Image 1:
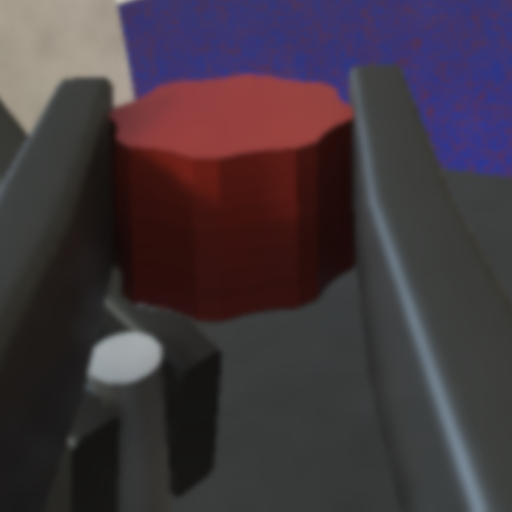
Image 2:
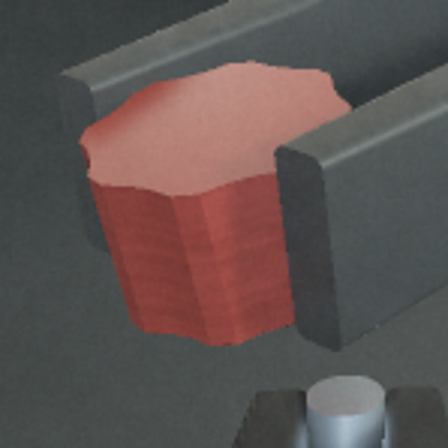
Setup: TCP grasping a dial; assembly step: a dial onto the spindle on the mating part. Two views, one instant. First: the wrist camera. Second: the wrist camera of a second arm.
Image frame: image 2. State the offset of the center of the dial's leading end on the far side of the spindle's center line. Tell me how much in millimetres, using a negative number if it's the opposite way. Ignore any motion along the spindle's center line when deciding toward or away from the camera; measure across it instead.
8.2
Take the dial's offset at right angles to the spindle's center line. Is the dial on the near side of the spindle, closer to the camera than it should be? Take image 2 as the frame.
No
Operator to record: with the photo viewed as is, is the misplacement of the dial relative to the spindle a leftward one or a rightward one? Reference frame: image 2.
Leftward
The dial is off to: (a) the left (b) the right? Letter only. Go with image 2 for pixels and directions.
a
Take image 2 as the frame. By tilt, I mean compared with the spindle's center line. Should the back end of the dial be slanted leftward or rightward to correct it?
It should be slanted rightward.
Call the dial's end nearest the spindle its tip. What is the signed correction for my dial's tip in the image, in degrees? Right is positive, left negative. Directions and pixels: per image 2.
-8°
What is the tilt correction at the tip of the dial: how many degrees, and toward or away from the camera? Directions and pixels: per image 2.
8° toward the camera
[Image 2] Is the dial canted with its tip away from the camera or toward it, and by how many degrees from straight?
Tip away from the camera, 8°
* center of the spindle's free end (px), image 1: [124, 357]
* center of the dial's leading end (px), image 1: [235, 263]
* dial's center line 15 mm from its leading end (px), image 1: [232, 125]
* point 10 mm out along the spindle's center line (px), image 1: [118, 277]
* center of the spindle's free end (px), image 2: [345, 395]
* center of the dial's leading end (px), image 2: [250, 267]
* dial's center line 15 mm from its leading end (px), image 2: [218, 136]
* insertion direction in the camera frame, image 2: [-0.02, 0.94, 0.35]
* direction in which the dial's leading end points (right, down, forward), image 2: [0.10, 0.87, 0.49]
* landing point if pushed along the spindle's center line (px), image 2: [255, 359]
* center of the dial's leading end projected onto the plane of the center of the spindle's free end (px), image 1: [238, 345]
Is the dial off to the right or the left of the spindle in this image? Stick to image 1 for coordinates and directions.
The right
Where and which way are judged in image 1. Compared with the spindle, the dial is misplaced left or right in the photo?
Right
